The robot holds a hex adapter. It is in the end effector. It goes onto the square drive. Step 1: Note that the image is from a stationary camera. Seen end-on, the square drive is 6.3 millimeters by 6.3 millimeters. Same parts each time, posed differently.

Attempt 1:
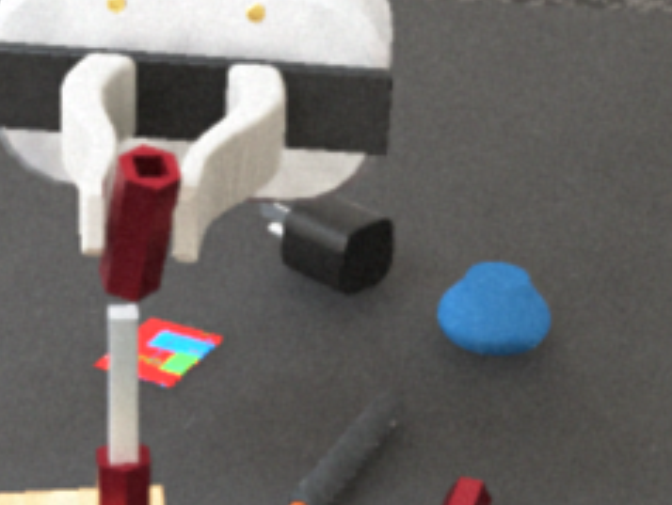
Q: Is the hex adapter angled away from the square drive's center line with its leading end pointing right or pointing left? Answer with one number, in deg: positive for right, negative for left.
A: -7

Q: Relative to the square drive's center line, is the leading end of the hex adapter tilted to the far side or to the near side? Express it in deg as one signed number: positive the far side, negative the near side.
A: 19

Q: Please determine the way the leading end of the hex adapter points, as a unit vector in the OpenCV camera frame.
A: [-0.23, 0.69, 0.69]

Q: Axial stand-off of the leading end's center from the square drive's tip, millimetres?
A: 9.5 mm

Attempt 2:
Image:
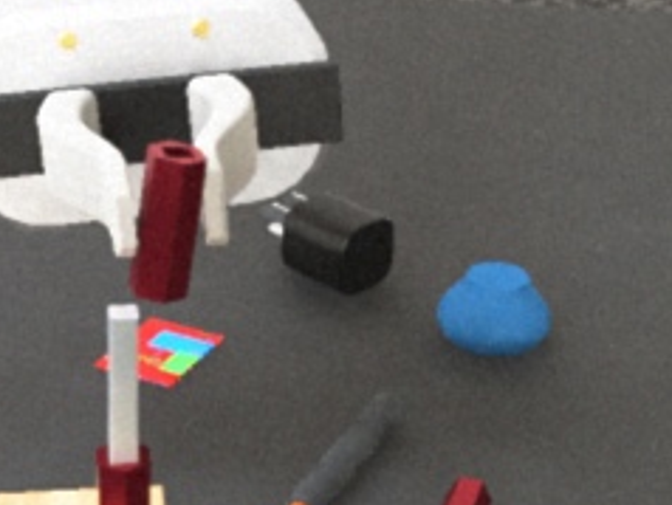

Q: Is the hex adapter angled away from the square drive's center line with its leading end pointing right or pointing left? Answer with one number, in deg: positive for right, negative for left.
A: -7

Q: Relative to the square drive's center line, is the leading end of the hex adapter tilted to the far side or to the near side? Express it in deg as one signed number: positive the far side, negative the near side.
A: -3

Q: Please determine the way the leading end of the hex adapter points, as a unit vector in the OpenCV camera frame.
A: [-0.18, 0.90, 0.40]

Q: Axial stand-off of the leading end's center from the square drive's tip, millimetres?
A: 1.0 mm
